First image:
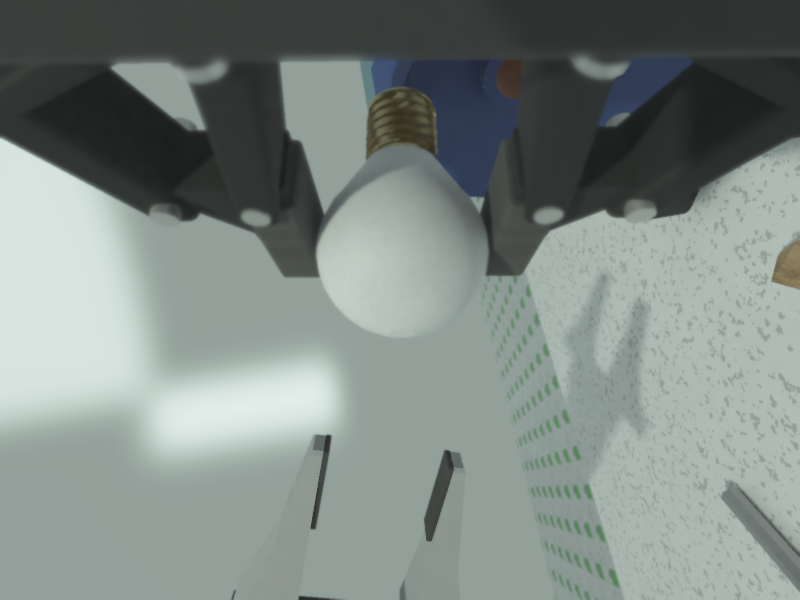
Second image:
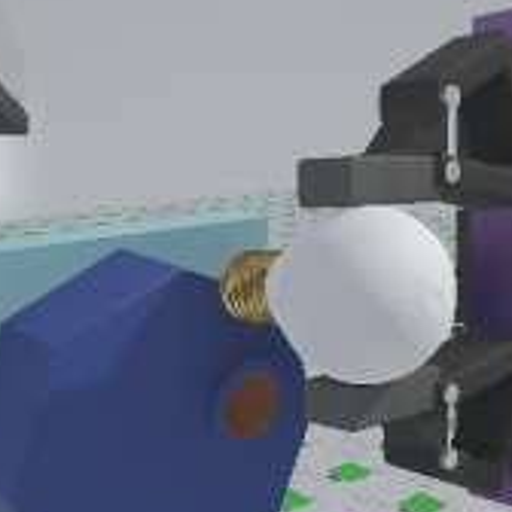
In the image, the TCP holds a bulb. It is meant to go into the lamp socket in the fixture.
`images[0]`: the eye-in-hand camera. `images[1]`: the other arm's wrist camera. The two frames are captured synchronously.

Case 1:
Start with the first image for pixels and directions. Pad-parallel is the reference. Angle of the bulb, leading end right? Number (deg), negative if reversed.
0

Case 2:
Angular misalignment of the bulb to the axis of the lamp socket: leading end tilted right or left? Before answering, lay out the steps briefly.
Leading end at [401, 112]
50 mm back along its center line: [402, 304]
If it were straight, that would be at [439, 301]
The difference has a component of 34.2 px left
At about 4.78 px/mm, that's 34.2 / 4.78 = 7.2 mm
Its back end leans asin(7.2 / 50) = 8° that way, so its leading end points right
Answer: Right
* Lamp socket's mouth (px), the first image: [533, 69]
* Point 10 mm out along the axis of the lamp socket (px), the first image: [545, 101]
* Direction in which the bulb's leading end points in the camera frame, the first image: [0.00, -0.93, 0.36]
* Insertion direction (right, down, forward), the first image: [-0.15, -0.92, 0.36]
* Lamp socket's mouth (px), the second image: [251, 405]
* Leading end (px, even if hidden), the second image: [246, 285]
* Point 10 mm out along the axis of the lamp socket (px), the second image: [277, 418]
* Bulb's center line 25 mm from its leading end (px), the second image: [319, 291]
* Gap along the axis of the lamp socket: 2.2 mm
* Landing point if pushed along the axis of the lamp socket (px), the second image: [240, 283]
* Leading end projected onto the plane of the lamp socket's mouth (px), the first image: [399, 105]
